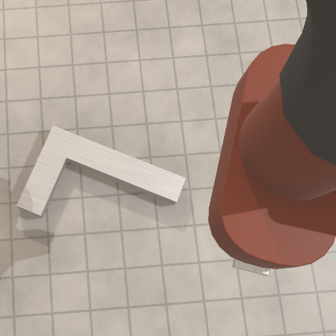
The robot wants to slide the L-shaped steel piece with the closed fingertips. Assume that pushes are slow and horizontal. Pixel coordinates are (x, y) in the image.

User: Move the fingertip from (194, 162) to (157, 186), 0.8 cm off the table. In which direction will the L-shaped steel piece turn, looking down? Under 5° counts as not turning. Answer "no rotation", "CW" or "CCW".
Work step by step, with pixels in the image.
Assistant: In the image, it goes mostly left.
The center of mass is at (92, 170).
The push's line passes below the center of mass.
Pushing left, below the center of mass, turns it clockwise.
Answer: CW
